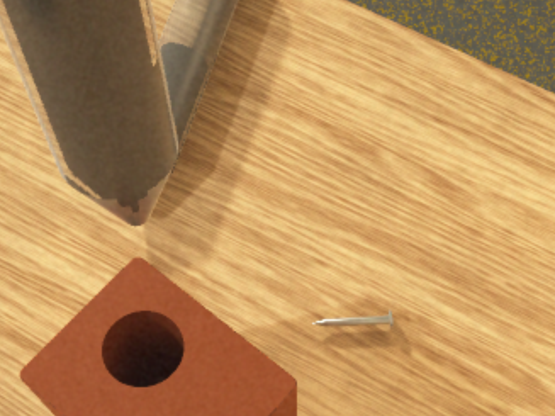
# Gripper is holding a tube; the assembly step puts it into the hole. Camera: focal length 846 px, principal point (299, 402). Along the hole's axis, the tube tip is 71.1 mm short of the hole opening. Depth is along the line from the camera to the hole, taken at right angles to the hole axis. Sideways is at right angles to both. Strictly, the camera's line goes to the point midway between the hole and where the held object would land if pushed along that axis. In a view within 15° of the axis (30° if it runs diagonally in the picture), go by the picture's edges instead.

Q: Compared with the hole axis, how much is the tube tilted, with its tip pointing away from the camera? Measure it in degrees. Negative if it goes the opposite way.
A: -4
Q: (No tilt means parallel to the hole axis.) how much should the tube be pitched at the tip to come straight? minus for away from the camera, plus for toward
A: -4°
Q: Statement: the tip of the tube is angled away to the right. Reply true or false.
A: false
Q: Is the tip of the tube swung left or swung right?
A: It's swung left.
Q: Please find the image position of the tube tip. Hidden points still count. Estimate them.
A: (136, 214)
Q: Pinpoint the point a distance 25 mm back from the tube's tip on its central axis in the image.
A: (113, 136)
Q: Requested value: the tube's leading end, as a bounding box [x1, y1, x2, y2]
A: [122, 203, 150, 226]
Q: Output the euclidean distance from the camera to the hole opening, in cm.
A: 25.5 cm
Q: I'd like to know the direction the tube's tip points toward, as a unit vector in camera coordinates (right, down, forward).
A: [0.00, 0.39, 0.92]
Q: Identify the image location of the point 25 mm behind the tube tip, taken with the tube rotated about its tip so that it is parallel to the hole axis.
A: (112, 145)
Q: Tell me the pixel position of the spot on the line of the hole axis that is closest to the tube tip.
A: (84, 225)
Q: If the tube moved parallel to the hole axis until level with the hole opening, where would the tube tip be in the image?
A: (181, 340)
